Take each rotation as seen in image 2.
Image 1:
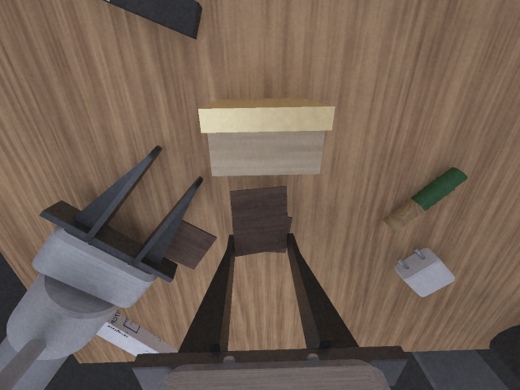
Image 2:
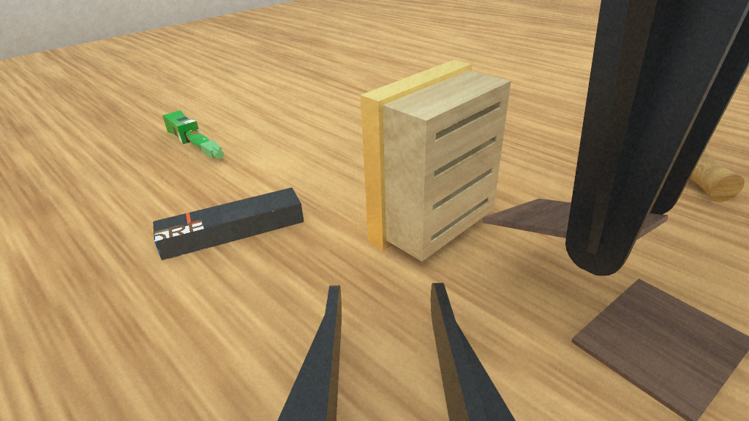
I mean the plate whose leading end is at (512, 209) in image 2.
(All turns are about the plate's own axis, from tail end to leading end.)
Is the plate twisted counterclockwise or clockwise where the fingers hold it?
Clockwise
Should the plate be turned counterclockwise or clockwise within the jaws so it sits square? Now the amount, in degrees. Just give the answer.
Counterclockwise, 14.6 degrees
